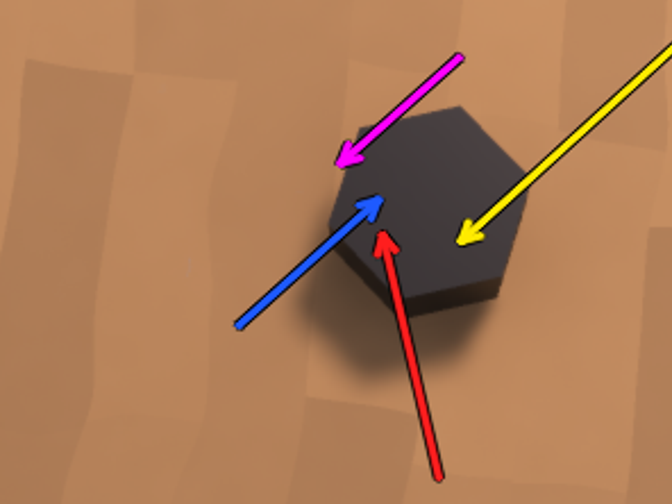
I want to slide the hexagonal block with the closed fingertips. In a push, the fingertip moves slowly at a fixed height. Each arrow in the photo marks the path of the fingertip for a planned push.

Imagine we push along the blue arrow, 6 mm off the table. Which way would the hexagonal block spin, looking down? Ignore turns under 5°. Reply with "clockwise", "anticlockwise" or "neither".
clockwise
